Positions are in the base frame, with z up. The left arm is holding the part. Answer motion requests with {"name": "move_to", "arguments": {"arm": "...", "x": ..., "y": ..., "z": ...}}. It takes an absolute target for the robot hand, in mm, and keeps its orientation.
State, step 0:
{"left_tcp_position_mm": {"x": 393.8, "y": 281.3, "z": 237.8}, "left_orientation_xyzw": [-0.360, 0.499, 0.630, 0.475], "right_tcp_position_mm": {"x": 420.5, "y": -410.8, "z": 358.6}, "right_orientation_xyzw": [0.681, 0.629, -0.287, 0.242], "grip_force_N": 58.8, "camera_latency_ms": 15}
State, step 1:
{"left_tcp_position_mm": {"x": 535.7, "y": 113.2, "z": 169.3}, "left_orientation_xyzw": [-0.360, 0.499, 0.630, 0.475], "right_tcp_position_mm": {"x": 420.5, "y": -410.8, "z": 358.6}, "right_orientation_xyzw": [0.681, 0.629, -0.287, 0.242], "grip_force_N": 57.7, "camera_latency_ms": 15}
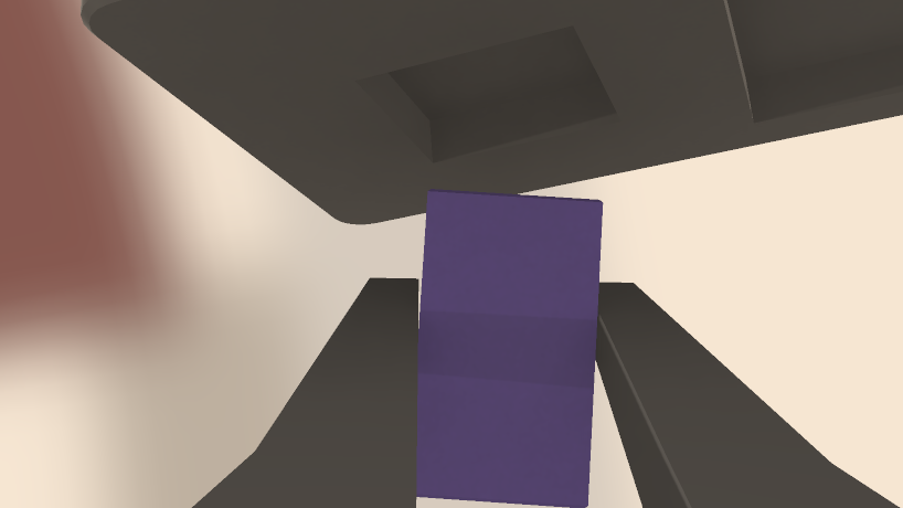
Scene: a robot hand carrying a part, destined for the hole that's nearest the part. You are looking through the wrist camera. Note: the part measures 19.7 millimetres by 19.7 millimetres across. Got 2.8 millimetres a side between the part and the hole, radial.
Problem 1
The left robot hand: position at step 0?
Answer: {"x": 393.8, "y": 281.3, "z": 237.8}
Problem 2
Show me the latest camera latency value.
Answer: 15 ms
